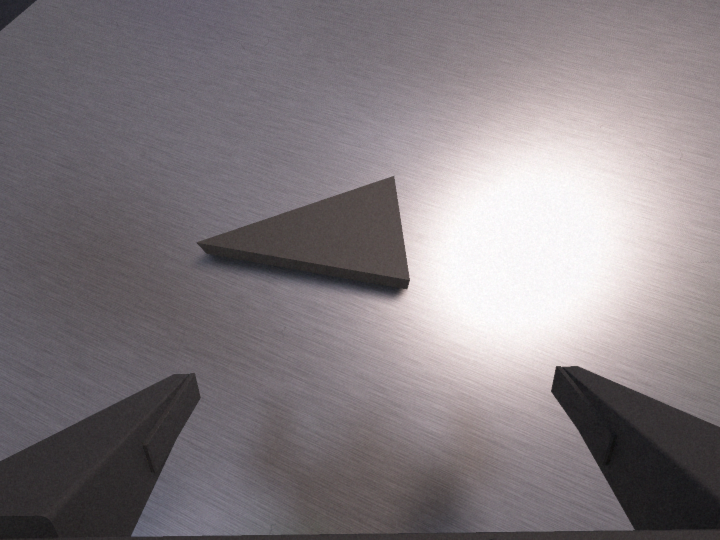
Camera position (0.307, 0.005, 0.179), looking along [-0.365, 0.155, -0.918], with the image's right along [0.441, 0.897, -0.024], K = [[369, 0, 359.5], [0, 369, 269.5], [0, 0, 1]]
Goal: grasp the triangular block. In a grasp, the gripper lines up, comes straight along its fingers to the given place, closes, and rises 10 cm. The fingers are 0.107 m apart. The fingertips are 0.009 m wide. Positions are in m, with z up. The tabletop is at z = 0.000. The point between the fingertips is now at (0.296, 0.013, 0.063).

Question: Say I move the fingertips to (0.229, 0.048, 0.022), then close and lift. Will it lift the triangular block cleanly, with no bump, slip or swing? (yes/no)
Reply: no
